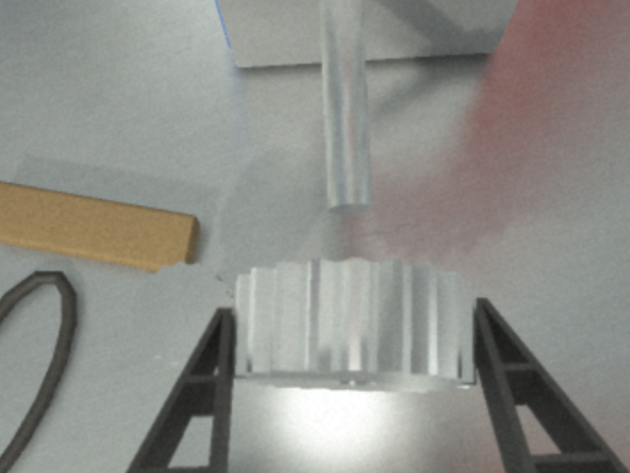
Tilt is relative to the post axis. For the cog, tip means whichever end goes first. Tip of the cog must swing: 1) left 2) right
1
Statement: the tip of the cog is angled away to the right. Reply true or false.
true
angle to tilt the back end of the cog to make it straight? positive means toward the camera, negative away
-4°
